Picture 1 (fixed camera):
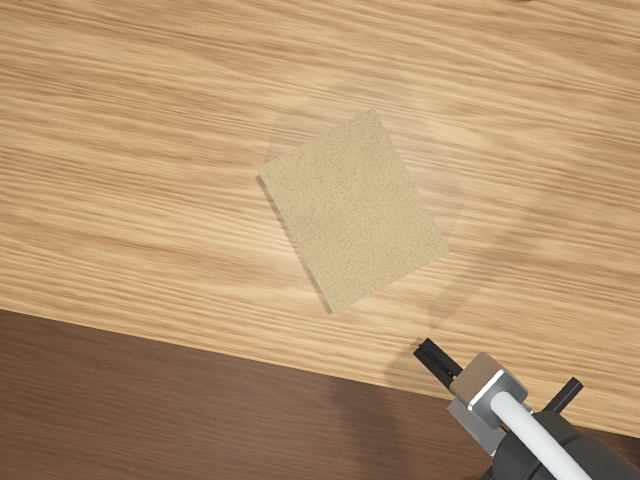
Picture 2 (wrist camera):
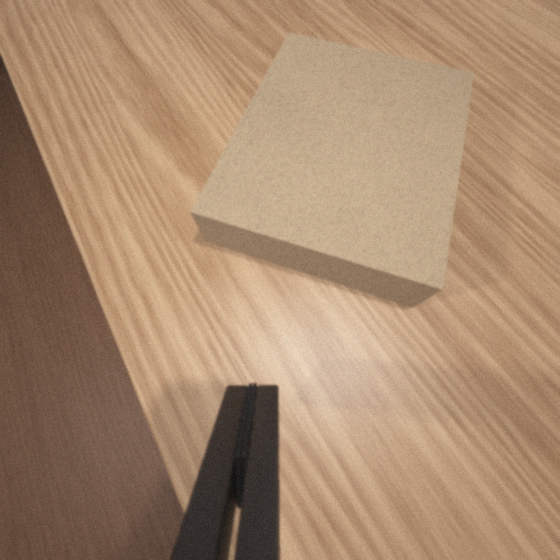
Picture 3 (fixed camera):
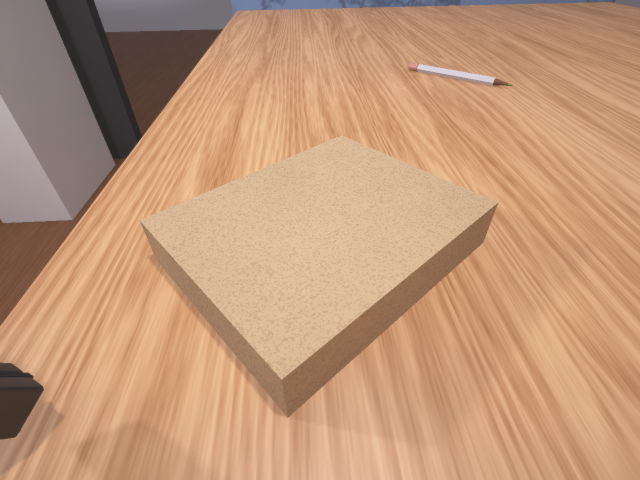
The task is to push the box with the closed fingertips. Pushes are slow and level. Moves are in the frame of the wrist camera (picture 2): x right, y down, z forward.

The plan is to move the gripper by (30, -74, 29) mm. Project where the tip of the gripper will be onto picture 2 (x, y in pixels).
(319, 227)

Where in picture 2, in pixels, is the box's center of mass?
(343, 154)

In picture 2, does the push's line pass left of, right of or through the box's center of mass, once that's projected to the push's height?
Through it

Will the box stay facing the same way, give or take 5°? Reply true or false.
true
